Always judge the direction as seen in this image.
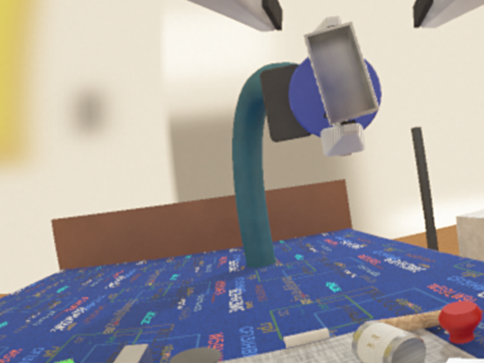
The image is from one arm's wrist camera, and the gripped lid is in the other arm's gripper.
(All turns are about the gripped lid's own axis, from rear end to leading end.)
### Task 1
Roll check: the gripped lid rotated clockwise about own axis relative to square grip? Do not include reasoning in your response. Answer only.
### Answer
no
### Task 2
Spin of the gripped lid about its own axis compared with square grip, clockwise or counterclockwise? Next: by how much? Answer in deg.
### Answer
counterclockwise, 8°
